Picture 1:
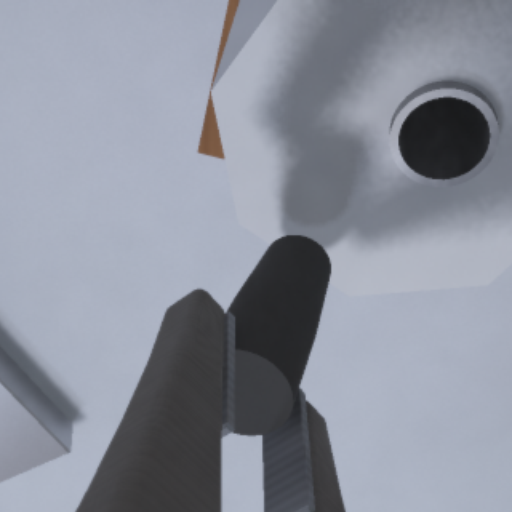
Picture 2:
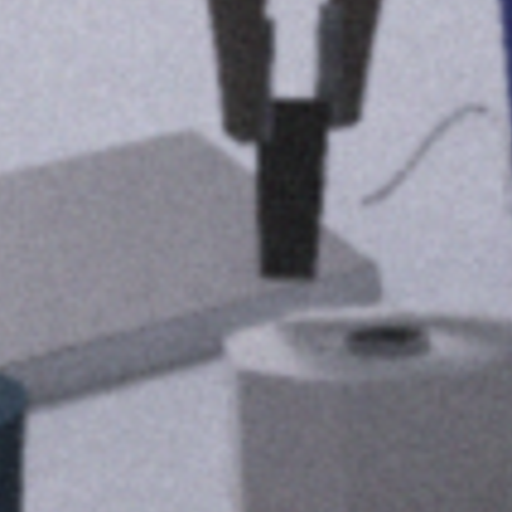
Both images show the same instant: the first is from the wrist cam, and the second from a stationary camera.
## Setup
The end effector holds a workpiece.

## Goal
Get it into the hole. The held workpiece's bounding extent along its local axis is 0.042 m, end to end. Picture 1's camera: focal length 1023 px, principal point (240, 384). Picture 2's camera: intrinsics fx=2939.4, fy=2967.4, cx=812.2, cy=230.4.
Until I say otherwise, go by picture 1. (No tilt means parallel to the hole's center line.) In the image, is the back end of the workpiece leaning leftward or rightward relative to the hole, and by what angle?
Leftward, 8°
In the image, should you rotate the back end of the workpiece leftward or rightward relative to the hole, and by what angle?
Rightward, 8°
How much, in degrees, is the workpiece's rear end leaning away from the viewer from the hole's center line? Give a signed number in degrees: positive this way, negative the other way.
-4
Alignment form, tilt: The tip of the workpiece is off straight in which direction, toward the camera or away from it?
The tip is off straight by 4° away from the camera.
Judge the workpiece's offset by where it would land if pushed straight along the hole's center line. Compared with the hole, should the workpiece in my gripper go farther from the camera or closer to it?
It should go closer to the camera.
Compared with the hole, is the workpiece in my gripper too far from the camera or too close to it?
It's too far from the camera.
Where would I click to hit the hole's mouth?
(443, 139)
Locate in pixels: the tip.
(297, 265)
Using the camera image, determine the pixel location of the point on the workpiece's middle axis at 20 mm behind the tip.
(273, 320)
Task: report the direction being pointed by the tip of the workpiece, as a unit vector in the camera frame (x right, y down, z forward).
[0.26, -0.58, 0.78]
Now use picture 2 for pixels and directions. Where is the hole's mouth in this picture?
(387, 335)
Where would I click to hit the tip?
(287, 277)
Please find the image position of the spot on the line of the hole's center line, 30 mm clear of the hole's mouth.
(383, 206)
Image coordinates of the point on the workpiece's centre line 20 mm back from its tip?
(290, 192)
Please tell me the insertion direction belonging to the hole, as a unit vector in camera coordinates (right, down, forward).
[0.00, 0.98, 0.22]
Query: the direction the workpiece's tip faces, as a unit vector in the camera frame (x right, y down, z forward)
[-0.05, 1.00, 0.07]
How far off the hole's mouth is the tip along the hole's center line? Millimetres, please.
8.2 mm
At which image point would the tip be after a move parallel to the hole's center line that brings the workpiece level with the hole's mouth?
(288, 312)
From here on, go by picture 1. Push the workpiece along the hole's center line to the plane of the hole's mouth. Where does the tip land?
(300, 242)
